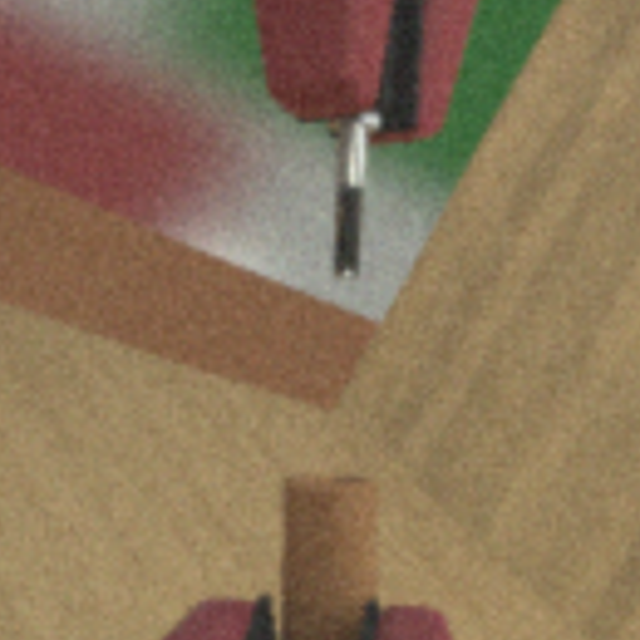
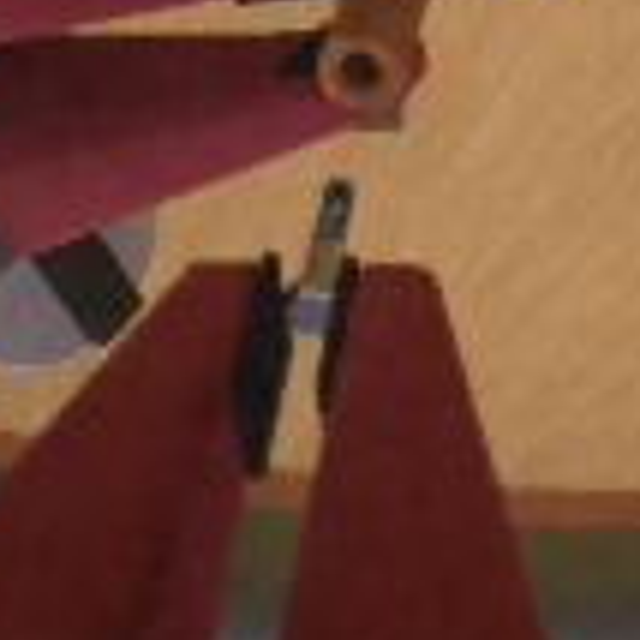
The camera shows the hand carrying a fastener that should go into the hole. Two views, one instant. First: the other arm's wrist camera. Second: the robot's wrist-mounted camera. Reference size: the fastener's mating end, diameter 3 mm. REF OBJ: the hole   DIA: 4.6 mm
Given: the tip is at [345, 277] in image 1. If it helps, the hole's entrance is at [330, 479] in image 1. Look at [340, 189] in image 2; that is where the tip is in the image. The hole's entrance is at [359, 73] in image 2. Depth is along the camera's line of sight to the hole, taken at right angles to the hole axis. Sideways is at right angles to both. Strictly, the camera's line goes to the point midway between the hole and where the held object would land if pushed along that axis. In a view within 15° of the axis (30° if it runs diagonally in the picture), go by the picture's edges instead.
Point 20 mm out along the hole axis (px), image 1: [337, 276]
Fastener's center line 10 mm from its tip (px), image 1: [350, 179]
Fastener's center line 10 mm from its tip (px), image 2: [325, 255]
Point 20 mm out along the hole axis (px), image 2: [316, 191]
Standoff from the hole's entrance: 20.1 mm
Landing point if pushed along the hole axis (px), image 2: [380, 71]
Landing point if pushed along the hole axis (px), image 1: [339, 477]
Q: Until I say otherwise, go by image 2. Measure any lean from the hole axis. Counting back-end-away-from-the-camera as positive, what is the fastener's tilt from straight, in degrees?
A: -4.3 degrees
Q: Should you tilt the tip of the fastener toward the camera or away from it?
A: toward
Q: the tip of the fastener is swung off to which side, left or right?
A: left
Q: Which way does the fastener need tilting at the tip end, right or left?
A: Right
